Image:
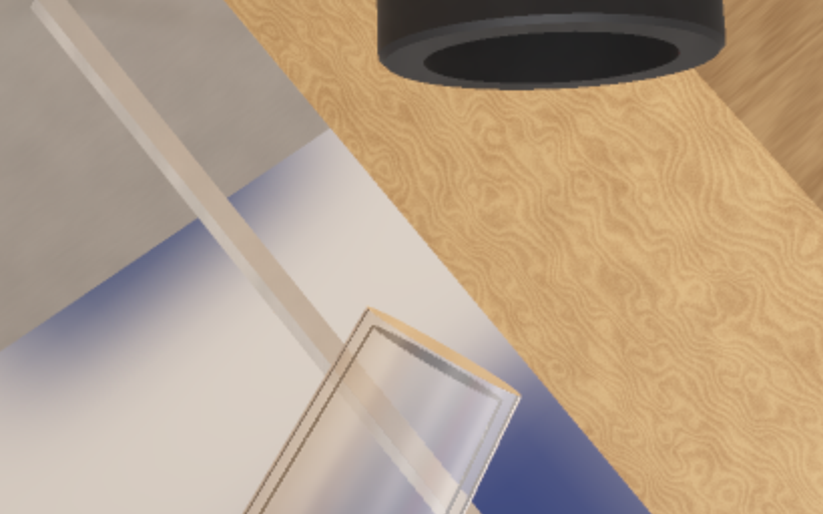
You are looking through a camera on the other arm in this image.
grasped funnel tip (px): (443, 350)
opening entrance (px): (551, 59)
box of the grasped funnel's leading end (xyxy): [366, 306, 521, 396]
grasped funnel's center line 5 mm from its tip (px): (402, 427)
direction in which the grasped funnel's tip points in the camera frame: [0.49, -0.86, 0.17]
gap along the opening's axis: 17 mm
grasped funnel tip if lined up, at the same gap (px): (565, 345)
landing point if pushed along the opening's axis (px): (435, 72)
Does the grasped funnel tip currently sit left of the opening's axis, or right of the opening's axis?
left
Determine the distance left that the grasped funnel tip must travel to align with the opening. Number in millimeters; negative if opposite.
-7
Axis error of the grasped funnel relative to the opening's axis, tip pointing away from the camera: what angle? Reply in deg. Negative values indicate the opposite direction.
-4
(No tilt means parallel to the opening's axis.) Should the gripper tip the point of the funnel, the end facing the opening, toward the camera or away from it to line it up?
Away from it
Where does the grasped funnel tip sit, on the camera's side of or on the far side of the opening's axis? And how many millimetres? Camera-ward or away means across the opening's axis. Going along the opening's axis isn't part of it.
far side, 3 mm
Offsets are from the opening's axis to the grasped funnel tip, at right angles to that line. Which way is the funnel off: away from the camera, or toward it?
away
